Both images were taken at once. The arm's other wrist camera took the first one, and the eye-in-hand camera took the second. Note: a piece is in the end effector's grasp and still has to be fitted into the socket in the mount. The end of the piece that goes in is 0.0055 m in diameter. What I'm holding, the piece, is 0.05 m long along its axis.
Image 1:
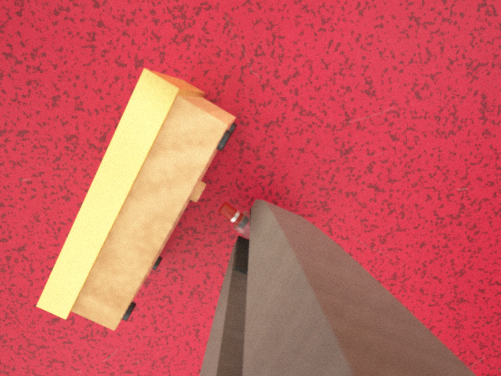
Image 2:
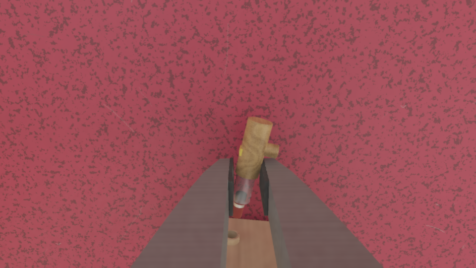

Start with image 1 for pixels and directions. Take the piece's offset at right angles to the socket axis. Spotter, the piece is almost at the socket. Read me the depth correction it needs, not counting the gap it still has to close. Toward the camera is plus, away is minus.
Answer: +1.8 mm
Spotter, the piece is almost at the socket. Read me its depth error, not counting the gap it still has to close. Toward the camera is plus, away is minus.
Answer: -1.8 mm
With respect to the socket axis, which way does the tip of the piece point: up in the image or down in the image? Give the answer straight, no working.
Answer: up
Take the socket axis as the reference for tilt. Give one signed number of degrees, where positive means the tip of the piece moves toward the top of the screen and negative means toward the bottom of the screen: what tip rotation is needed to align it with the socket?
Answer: -7
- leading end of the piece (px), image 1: (221, 206)
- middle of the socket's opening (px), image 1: (201, 193)
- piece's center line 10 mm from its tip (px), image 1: (240, 220)
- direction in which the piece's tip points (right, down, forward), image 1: [-0.79, -0.59, -0.16]
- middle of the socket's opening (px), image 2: (231, 234)
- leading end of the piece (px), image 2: (235, 215)
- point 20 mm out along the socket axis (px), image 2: (235, 199)
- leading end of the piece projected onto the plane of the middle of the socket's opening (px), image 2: (234, 232)
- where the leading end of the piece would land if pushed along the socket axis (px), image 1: (200, 195)
